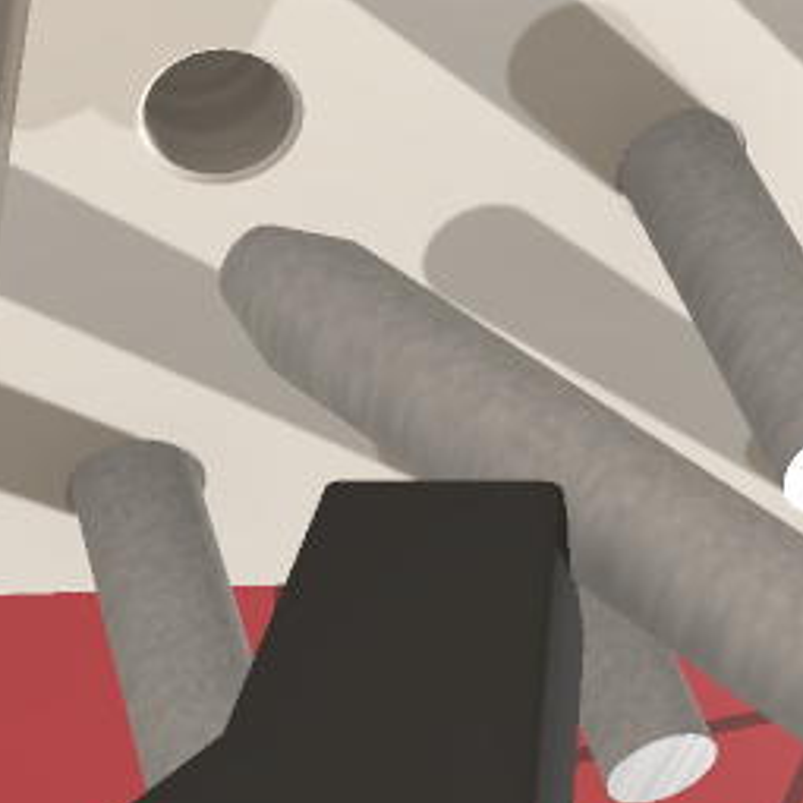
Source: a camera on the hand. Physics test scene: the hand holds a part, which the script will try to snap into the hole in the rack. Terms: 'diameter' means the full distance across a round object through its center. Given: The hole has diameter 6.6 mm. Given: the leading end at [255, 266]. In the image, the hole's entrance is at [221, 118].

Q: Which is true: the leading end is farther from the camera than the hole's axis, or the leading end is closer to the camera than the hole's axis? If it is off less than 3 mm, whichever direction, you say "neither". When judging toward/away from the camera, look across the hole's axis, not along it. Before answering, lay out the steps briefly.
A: Leading end at [255, 266], hole at [221, 118]
Gap along the axis ≈ 8.6 mm
Pushed straight in, it lands at [210, 139]
Its miss has a component of 17.4 px farther from the camera
Scale that way ≈ 18.7 px/mm
Offset = 17.4 / 18.7 = 0.9 mm
Answer: neither
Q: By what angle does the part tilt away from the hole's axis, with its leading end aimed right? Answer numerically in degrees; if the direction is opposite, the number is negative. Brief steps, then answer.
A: Leading end at [255, 266]
20 mm back along its center line: [611, 507]
If it were straight, that would be at [384, 630]
The difference has a component of 258.2 px right
At about 26.71 px/mm, that's 258.2 / 26.71 = 9.7 mm
Its back end leans asin(9.7 / 20) = 29° that way, so its leading end points left
Answer: -29
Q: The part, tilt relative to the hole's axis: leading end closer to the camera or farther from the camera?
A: closer
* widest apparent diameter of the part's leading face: 92 px
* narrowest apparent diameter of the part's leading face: 60 px
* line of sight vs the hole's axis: 38°
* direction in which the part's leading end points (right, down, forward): [-0.78, -0.54, 0.33]
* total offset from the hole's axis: 1.2 mm
